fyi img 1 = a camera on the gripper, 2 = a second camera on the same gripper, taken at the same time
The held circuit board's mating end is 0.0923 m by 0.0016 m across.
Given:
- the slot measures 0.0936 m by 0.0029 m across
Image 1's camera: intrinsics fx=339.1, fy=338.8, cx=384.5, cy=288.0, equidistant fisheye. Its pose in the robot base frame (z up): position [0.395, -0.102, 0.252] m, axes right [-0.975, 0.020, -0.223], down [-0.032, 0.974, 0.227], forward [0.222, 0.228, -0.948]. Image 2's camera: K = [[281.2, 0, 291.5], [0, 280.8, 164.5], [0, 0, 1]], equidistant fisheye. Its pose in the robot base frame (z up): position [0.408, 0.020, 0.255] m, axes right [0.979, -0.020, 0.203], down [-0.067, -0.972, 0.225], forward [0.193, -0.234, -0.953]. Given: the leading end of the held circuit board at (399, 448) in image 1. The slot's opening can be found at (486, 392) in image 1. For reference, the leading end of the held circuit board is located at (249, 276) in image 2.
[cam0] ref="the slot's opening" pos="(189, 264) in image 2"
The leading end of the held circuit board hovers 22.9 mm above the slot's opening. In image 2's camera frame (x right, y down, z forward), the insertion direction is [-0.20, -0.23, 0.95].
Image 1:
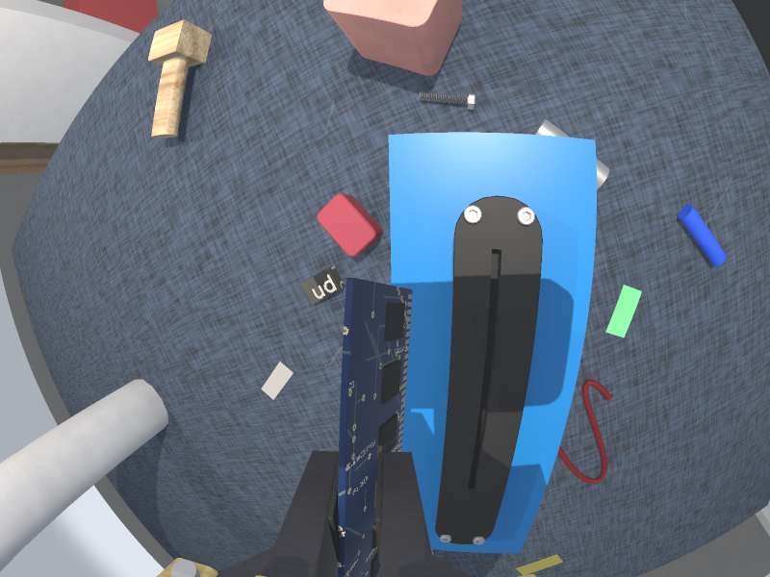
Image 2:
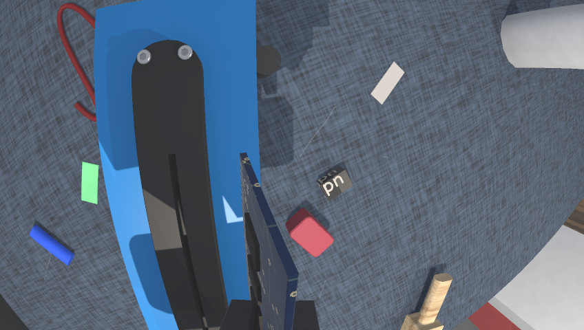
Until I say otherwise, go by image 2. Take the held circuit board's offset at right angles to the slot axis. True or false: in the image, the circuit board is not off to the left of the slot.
True

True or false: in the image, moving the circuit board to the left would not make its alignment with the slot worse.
True

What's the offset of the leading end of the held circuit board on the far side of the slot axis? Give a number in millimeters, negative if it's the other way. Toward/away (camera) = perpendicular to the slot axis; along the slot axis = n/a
-12.5

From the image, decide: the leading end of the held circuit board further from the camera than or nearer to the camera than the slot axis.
nearer

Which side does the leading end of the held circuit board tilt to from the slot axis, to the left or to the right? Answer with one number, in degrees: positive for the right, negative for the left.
-10

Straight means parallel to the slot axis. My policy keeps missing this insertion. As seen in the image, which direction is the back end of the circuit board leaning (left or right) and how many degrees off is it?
Right, 10 degrees

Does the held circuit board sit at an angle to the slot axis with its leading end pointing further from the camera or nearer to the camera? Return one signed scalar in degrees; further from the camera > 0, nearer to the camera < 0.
-15
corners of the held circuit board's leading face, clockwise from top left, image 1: (406, 297), (412, 298), (391, 557), (387, 556)
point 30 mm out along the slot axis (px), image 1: (490, 450)
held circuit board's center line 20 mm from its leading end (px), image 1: (373, 479)
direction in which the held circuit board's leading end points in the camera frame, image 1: [0.34, 0.06, 0.94]
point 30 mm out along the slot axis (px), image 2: (179, 311)
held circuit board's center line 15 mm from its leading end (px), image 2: (260, 312)
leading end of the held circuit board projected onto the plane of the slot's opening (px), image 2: (245, 243)
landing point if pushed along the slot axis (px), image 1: (411, 407)

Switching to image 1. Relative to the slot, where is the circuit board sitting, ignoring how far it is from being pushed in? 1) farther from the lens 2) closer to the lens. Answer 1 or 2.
1

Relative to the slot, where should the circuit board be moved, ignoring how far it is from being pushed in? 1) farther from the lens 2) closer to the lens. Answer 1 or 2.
2
